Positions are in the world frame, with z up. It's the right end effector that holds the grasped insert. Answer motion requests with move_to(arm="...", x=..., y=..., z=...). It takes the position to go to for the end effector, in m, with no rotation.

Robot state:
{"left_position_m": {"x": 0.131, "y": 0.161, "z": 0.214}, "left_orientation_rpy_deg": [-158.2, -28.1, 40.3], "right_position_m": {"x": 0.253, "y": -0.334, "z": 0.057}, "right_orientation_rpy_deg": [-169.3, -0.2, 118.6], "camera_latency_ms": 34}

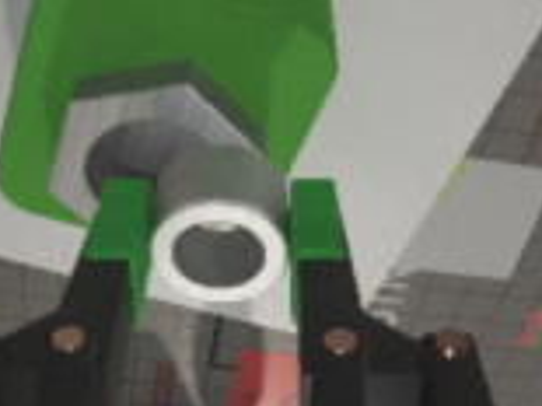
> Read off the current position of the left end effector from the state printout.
{"x": 0.131, "y": 0.161, "z": 0.214}

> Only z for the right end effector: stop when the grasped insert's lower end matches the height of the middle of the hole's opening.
move_to(arm="right", x=0.253, y=-0.334, z=0.051)

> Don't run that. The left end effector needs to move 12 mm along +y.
move_to(arm="left", x=0.131, y=0.173, z=0.214)
